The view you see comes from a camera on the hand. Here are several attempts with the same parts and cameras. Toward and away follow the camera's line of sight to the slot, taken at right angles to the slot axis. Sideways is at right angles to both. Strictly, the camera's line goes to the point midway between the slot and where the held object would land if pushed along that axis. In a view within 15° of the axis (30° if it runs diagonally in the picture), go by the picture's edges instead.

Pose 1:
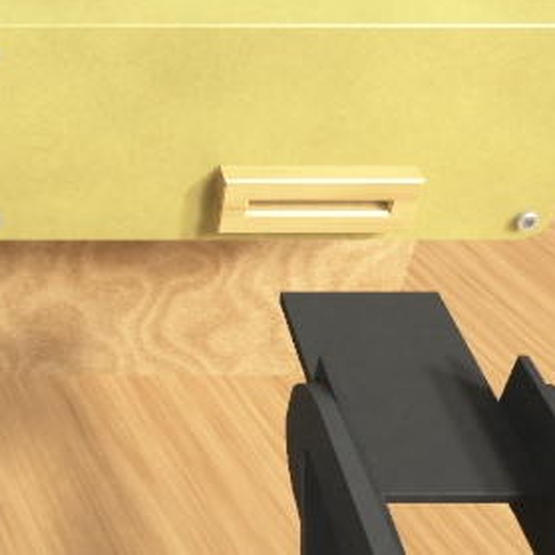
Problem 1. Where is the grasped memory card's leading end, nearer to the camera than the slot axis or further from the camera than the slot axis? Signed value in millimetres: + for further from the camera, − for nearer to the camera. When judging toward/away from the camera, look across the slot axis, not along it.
0
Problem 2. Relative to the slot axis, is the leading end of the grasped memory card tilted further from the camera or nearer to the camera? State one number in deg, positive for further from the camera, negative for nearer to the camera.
0.0
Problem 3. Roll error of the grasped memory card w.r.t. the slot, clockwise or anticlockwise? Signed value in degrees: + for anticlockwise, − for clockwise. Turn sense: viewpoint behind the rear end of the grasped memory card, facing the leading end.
0.0
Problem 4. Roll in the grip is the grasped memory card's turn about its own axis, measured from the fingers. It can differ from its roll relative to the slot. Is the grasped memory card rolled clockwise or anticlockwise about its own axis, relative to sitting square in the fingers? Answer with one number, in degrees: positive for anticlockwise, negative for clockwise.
0.0
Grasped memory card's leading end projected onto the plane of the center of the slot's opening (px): (318, 208)
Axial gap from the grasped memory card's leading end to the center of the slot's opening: 19 mm

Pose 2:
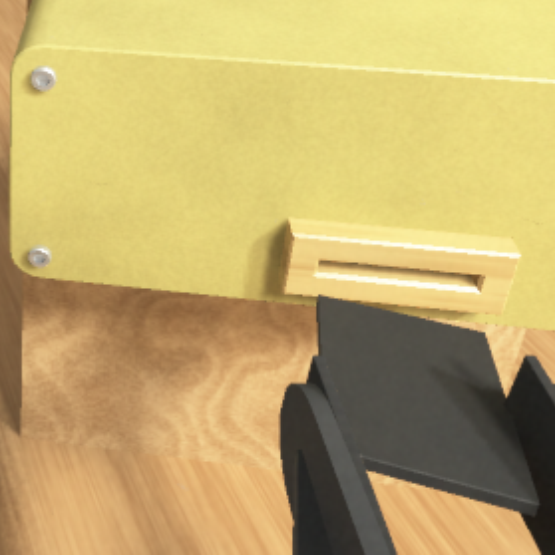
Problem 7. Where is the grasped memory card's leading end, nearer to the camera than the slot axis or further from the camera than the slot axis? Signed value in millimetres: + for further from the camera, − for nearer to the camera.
3
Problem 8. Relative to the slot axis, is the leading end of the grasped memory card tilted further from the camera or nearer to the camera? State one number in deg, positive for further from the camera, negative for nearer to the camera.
9.1
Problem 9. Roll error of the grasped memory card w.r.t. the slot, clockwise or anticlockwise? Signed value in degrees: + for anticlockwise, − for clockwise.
-2.2
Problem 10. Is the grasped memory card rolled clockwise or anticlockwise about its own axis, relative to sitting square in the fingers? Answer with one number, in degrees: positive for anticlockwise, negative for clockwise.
-3.9
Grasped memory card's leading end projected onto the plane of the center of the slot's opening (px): (389, 293)
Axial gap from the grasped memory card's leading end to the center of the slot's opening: 5 mm

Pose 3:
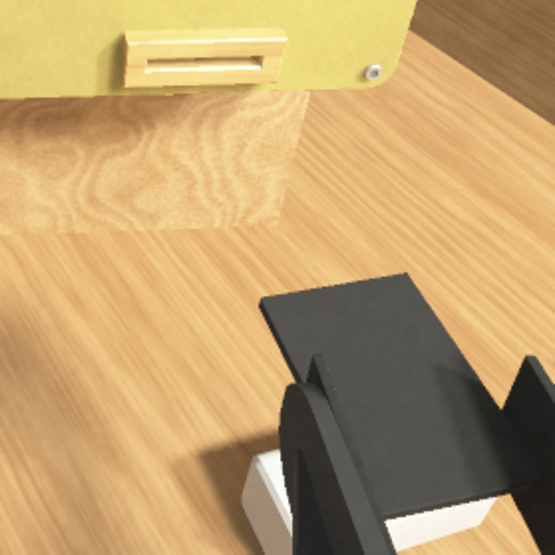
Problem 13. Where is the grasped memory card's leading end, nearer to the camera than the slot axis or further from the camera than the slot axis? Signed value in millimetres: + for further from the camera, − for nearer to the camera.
-1
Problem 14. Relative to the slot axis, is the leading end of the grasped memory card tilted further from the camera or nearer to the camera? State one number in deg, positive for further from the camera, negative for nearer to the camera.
-4.2
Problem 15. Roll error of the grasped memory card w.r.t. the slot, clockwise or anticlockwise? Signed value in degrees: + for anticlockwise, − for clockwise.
0.5
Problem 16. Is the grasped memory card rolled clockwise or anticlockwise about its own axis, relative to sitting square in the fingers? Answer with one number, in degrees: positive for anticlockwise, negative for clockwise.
0.3
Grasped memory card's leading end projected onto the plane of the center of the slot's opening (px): (230, 48)
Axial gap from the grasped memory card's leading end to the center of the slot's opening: 62 mm

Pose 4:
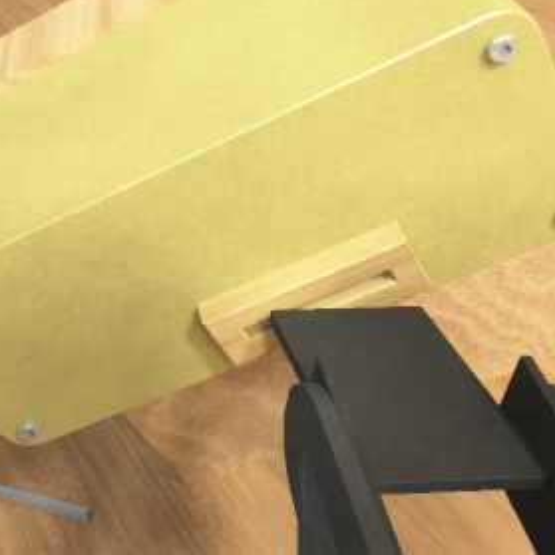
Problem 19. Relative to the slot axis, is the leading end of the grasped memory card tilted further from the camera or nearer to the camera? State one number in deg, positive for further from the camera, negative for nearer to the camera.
8.0
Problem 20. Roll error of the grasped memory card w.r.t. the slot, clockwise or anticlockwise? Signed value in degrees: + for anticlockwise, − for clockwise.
-33.9
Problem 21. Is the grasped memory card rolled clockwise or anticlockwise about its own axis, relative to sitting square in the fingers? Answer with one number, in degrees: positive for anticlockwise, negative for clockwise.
-1.0
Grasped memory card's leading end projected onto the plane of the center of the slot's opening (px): (341, 304)
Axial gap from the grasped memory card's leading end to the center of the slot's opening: 2 mm

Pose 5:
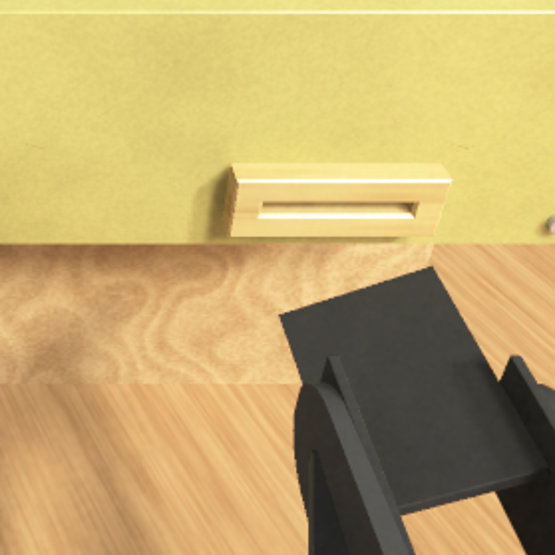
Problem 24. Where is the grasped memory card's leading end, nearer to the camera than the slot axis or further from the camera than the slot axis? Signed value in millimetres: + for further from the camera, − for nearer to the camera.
6
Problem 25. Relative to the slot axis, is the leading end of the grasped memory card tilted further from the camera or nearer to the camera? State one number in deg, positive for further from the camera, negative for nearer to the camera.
-0.9
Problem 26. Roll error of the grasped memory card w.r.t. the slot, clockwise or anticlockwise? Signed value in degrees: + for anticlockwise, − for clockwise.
25.5
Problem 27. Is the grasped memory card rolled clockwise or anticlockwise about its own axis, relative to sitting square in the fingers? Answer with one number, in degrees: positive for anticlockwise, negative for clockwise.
25.5
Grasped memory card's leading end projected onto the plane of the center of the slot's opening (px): (332, 241)
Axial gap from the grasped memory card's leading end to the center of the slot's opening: 11 mm

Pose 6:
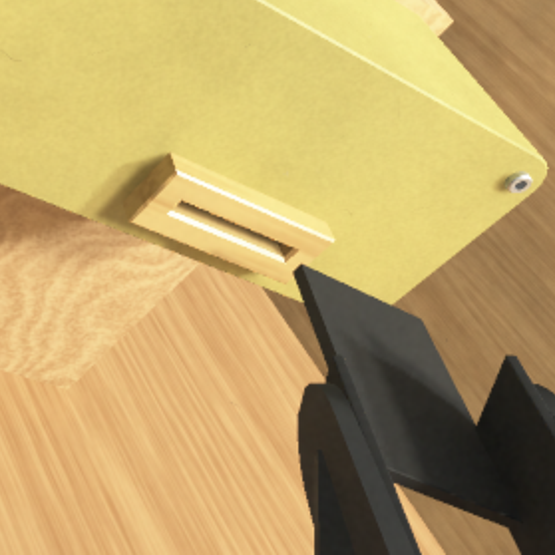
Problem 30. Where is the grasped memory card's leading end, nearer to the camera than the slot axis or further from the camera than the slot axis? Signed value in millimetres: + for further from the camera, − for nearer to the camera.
11
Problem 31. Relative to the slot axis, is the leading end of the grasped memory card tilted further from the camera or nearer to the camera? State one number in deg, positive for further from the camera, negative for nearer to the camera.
6.5
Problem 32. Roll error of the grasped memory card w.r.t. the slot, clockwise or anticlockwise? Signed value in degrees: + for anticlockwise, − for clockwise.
2.7
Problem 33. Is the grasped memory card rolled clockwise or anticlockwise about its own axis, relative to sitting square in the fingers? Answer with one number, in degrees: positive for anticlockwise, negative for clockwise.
-30.0
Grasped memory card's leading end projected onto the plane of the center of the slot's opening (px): (330, 243)
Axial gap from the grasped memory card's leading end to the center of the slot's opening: 10 mm

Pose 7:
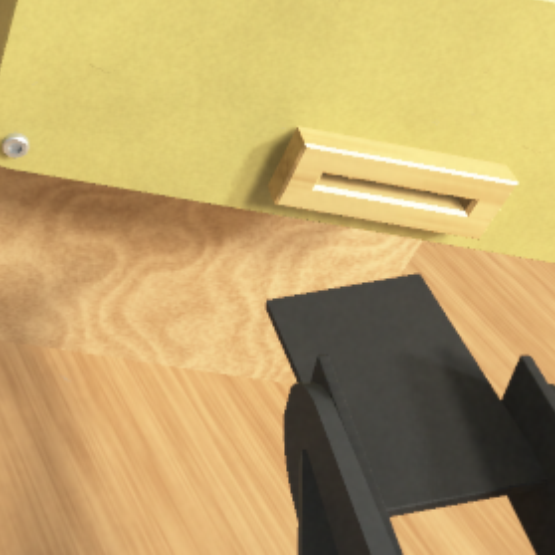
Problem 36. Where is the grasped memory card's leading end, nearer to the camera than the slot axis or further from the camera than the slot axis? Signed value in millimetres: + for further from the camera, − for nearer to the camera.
8
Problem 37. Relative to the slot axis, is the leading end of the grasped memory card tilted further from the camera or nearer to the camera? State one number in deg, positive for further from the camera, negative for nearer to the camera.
-5.3
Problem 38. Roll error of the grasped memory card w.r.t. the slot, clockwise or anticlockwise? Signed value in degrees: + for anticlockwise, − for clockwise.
19.3
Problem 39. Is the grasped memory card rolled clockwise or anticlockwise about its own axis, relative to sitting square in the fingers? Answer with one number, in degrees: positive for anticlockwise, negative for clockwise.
6.7
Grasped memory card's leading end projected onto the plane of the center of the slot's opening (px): (329, 258)
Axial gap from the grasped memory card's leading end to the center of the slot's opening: 6 mm

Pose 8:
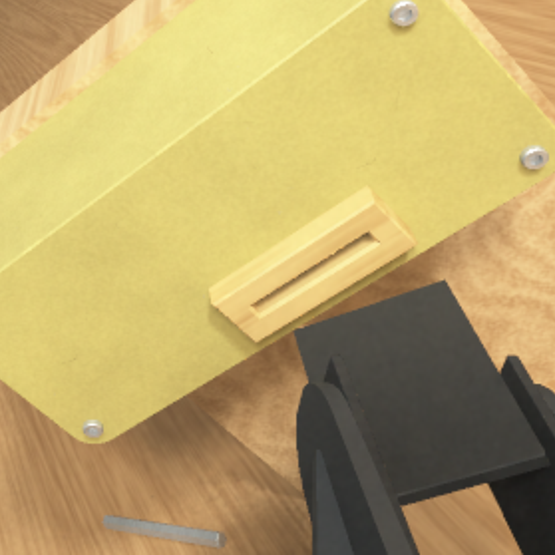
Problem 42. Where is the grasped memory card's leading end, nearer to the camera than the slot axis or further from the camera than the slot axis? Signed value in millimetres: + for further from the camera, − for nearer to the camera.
-3
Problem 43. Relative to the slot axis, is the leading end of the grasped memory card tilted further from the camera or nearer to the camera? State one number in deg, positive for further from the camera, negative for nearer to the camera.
3.7
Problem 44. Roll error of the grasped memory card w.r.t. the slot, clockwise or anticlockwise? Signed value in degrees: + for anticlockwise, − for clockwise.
-16.8
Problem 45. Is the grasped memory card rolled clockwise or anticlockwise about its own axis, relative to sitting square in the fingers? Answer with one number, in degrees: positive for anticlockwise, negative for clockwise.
28.2
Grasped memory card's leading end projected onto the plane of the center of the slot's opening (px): (347, 252)
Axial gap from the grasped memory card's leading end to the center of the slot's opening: 13 mm
